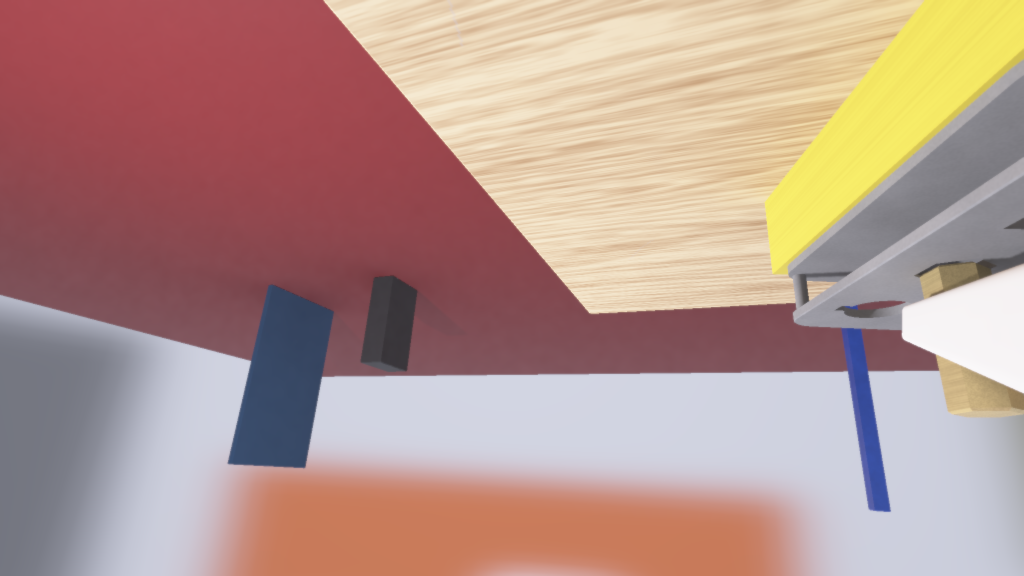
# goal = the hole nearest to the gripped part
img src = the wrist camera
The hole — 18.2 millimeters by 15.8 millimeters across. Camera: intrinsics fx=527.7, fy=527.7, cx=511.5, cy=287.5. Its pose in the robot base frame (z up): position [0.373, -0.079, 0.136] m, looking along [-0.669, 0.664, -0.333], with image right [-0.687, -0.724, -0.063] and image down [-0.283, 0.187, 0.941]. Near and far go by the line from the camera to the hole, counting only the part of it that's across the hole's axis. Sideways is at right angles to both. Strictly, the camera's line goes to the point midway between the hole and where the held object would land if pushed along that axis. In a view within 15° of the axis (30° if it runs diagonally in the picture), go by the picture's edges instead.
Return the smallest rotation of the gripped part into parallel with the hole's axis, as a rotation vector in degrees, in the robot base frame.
[0, 0, 0]

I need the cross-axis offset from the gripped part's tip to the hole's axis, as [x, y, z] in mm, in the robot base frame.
[-0.6, -0.1, 0.0]

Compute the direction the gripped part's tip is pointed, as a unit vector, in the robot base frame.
[-0.01, 0.00, -1.00]

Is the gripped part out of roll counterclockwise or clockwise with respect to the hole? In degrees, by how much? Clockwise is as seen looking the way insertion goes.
0.0°

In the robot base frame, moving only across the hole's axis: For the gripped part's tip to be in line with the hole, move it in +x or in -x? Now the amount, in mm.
-x, 0.6 mm

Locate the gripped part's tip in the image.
[953, 271]

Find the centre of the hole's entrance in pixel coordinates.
[954, 270]

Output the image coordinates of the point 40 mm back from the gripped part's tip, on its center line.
[985, 407]

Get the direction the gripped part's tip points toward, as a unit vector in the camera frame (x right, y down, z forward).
[0.07, -0.94, 0.34]

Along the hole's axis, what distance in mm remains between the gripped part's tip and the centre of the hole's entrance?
0.2 mm

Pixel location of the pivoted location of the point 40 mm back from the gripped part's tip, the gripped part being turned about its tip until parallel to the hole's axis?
[985, 407]

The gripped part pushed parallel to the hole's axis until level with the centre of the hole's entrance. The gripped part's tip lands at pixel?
[953, 270]
